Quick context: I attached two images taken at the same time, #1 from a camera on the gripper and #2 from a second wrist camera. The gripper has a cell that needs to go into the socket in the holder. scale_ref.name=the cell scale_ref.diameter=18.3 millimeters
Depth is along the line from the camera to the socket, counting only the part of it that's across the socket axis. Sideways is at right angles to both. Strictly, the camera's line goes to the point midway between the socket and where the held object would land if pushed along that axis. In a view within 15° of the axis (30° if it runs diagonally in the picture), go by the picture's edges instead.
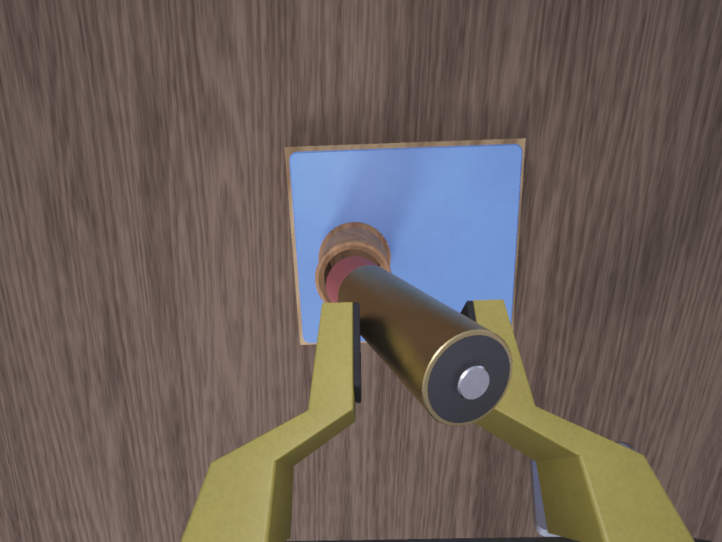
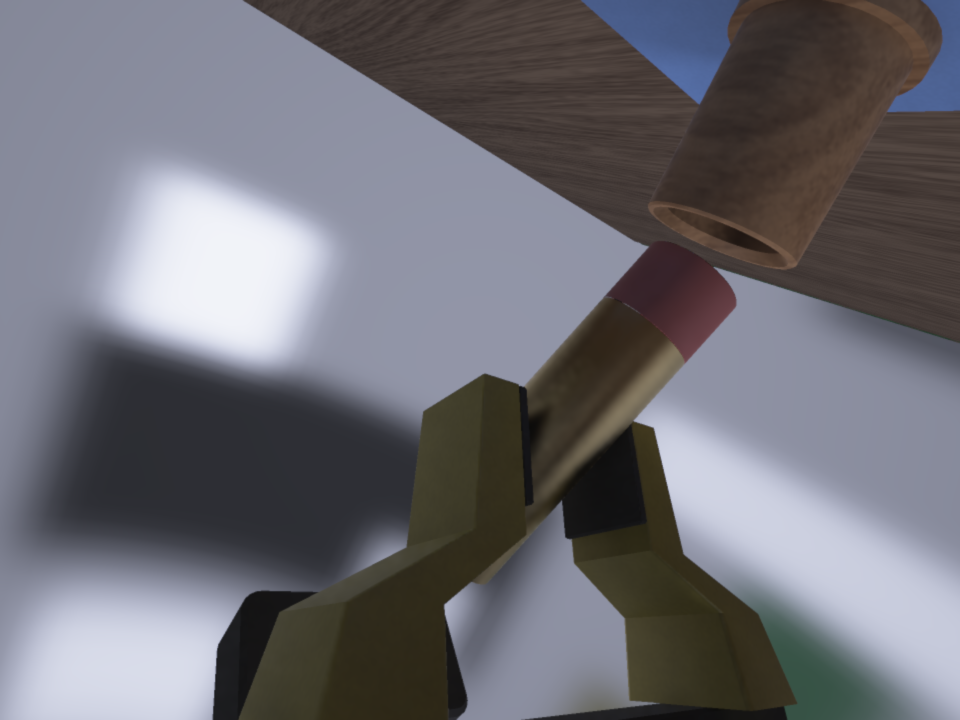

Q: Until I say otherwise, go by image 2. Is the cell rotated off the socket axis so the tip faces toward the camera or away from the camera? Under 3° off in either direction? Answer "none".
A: Away
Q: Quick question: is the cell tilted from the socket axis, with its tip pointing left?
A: No
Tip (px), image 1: (353, 283)
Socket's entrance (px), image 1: (353, 279)
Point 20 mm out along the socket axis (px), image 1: (352, 298)
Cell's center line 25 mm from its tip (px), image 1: (382, 307)
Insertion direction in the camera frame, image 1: [0.00, -0.25, 0.97]
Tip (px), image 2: (692, 275)
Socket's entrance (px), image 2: (717, 237)
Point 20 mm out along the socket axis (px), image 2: (660, 339)
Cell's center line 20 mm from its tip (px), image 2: (617, 358)
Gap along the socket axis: 7.4 mm
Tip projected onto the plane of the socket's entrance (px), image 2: (713, 236)
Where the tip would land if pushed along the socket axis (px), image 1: (353, 277)
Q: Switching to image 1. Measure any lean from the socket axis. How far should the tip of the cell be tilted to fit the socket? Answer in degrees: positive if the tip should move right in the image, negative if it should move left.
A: +19°
